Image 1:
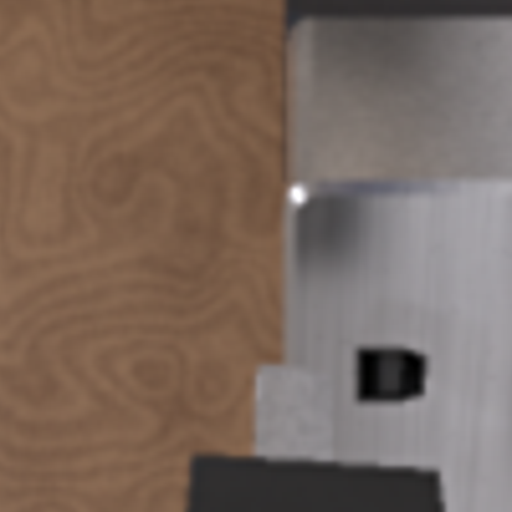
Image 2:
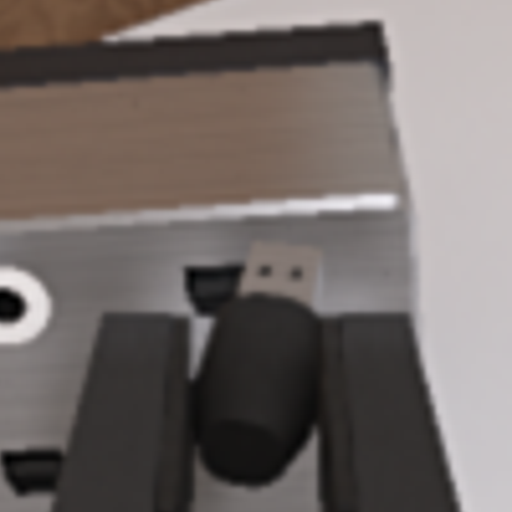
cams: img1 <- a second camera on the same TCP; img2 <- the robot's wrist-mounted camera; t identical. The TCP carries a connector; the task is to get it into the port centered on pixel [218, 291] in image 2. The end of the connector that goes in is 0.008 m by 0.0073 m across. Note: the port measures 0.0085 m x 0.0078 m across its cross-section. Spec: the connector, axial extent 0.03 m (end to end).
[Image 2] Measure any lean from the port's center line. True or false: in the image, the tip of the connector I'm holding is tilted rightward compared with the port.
True

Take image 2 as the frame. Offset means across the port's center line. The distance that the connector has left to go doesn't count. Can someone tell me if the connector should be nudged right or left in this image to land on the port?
It should be nudged left.

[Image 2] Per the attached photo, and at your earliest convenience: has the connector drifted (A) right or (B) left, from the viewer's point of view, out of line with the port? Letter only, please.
A

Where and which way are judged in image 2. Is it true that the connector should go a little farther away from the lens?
Yes

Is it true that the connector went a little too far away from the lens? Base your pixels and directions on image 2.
No
